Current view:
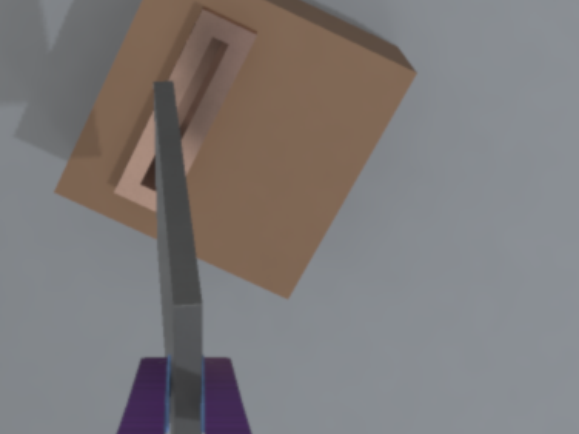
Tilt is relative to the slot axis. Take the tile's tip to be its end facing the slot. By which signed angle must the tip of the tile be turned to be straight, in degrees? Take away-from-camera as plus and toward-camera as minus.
+11.4°

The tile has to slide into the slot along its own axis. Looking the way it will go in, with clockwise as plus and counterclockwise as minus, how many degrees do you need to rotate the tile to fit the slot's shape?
+25.2°

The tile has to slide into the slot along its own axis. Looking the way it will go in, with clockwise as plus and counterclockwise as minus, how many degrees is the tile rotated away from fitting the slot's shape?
-25.2°

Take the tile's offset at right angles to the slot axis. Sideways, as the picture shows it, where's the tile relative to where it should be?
Too far left

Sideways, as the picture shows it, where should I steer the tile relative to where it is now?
Further right

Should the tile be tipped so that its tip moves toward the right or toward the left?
Its tip should move toward the right.

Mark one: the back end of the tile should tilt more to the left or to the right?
left

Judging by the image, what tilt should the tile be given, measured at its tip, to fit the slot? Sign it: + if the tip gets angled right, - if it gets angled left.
11.5°
